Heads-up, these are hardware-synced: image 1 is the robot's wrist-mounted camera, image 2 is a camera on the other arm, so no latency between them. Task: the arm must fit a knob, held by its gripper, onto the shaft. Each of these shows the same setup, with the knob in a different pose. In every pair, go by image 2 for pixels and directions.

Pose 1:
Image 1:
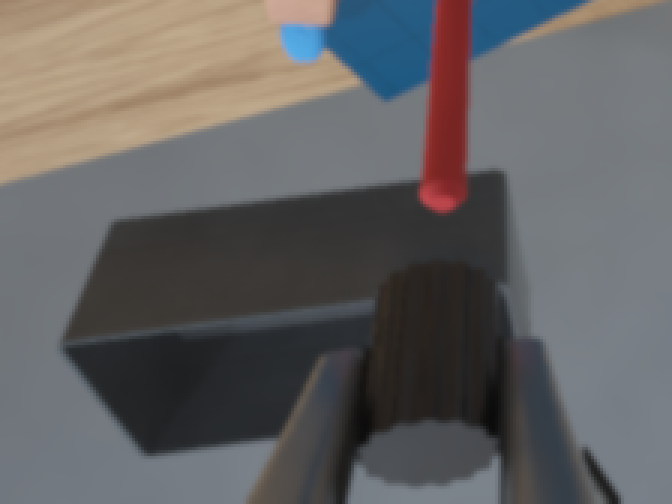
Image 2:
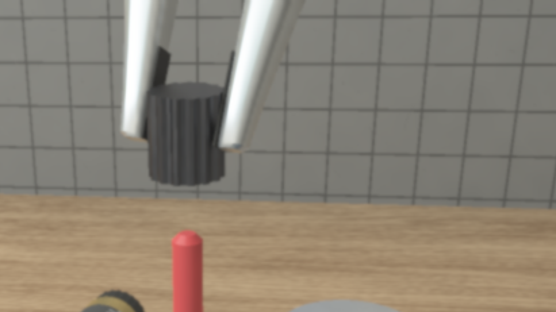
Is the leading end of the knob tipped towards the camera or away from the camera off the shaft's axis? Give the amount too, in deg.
0°

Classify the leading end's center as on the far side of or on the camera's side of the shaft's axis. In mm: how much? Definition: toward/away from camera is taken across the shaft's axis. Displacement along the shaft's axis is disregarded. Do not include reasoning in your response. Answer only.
0.0 mm

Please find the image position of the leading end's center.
[186, 174]

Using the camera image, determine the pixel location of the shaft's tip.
[187, 233]

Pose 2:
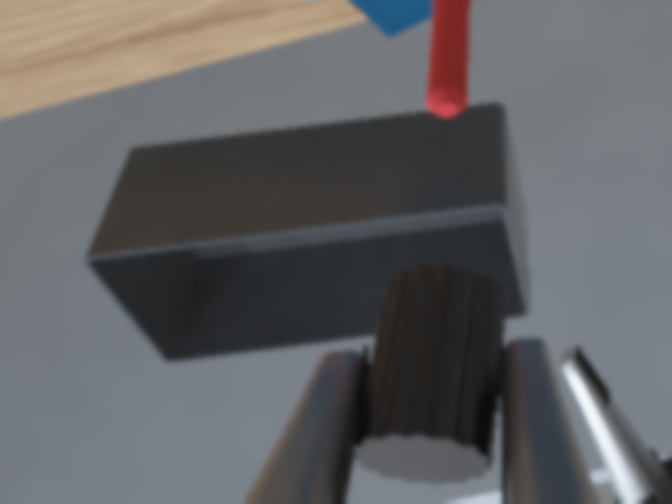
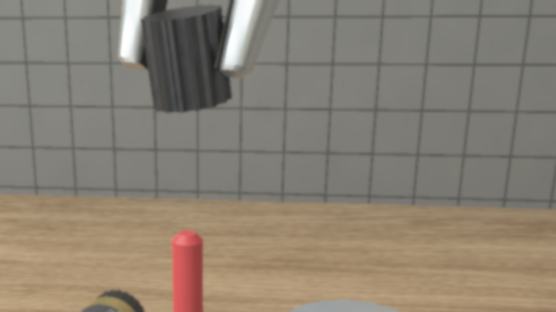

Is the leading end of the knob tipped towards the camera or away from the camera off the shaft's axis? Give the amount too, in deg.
1° towards

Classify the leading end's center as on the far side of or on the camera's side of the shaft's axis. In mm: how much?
0.4 mm to the camera's side

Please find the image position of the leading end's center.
[192, 102]

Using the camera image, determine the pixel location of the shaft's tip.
[187, 233]
